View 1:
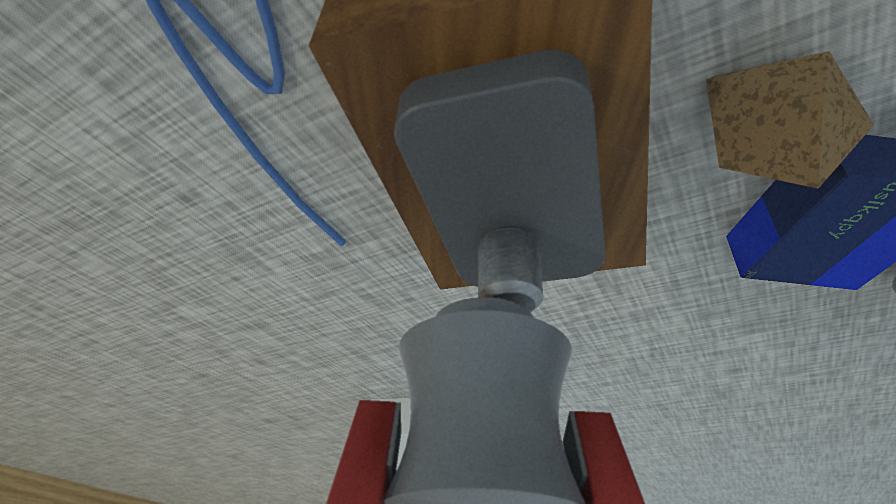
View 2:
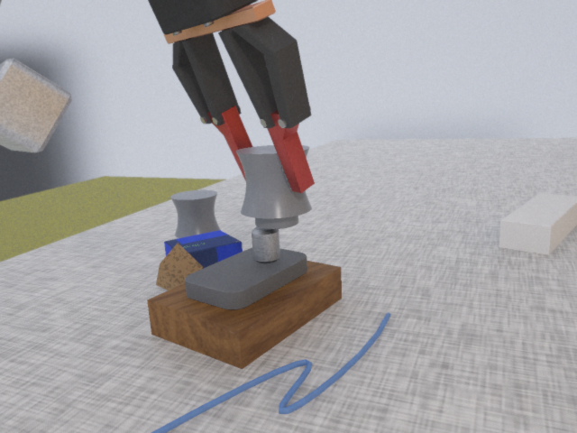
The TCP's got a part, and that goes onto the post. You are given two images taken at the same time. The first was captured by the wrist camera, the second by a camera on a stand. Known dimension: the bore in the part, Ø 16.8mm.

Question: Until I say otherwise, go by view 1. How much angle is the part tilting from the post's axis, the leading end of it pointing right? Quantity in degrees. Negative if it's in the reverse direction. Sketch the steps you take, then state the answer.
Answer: Leading end at [484, 323]
30 mm back along its center line: [484, 447]
If it were straight, that would be at [484, 447]
The difference has a component of 0.0 px left
At about 4.68 px/mm, that's 0.0 / 4.68 = 0.0 mm
Its back end leans asin(0.0 / 30) = 0° that way
Answer: 0
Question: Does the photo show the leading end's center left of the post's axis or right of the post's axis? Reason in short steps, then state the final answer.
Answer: Leading end at [484, 323], post at [510, 305]
Gap along the axis ≈ 2.7 mm
Pushed straight on, it lands at [484, 313]
Its miss has a component of 26.3 px left
Scale that way ≈ 4.05 px/mm
Offset = 26.3 / 4.05 = 6.5 mm
Answer: left
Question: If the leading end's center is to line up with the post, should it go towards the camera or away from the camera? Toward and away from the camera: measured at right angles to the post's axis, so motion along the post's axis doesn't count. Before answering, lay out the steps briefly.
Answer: View 1: leading end at [484, 323], post at [510, 305]
View 2: leading end at [277, 223], post at [264, 227]
Let g be the gap along the axis, d the offset away from view 1's camera, and s the offset to the right in view 1
s ≈ -6.5 mm
In view 1 it looks 4.3 mm out along the axis: 0.86 g + 0.52 d + 0.02 s = 4.3
In view 2 it looks 7.2 mm across the axis (right is positive): 0.78 d - 0.63 s = 7.2
Solving: g = 2.7 mm, d = 4.0 mm
Answer: towards
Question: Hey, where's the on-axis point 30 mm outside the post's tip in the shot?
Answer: [514, 428]
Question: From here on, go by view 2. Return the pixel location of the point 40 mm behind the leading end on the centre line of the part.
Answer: [273, 154]
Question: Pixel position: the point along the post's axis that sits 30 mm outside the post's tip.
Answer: [261, 176]
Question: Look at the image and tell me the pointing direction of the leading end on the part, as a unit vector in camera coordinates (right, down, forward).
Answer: [0.05, 0.97, 0.24]
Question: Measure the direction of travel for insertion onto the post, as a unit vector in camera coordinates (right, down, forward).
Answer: [0.05, 0.97, 0.25]
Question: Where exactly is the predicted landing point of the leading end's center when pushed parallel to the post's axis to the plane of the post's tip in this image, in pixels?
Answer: [277, 227]
